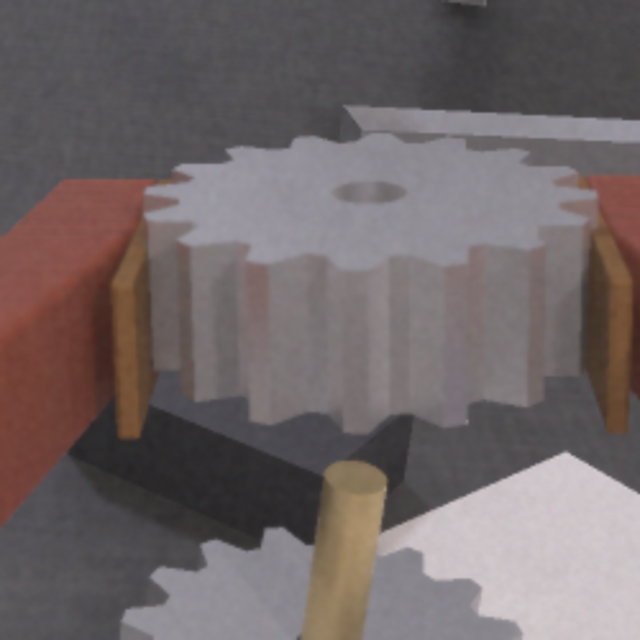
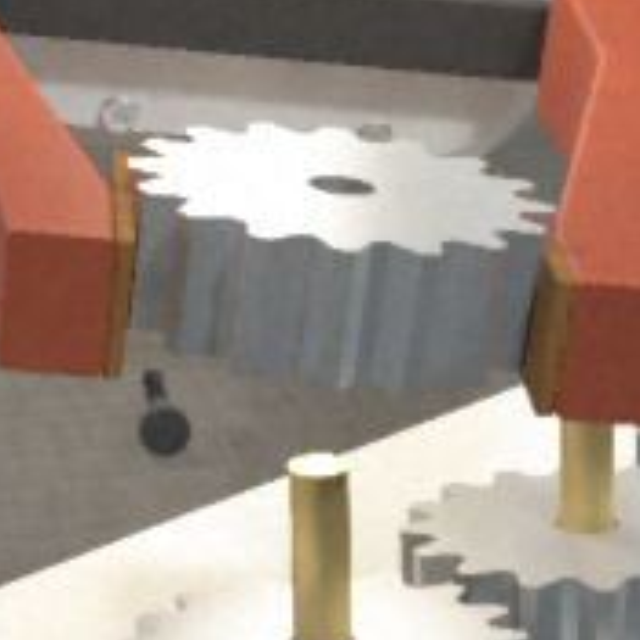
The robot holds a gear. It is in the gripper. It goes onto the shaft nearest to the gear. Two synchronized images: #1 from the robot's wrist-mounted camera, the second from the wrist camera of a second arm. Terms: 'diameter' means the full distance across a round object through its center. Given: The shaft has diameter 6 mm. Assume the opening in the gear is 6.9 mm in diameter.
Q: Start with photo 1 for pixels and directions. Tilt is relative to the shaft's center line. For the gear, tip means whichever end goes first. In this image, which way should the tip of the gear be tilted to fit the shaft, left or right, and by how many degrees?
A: Left, 8 degrees

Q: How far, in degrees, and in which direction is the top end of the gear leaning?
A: 8° to the left

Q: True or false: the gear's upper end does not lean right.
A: true

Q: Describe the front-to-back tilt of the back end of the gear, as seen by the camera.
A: Leaning away from the camera

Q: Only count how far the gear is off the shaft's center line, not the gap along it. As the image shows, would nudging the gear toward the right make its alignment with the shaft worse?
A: No
